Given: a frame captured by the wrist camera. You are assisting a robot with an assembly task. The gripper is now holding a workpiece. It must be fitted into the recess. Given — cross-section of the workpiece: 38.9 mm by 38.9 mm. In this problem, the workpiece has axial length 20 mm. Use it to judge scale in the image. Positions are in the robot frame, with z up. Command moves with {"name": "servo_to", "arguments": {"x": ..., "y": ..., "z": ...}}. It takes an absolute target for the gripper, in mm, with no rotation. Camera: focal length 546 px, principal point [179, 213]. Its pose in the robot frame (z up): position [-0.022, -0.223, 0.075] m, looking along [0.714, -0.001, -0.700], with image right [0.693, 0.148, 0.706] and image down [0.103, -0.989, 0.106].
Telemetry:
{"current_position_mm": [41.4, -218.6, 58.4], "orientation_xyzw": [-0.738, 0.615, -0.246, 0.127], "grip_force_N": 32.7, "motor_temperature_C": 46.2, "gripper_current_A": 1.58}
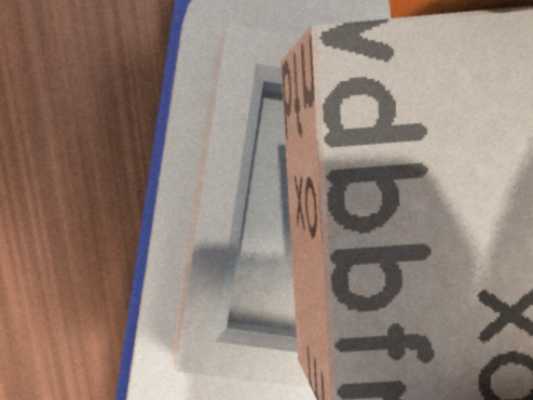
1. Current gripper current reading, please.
1.58 A
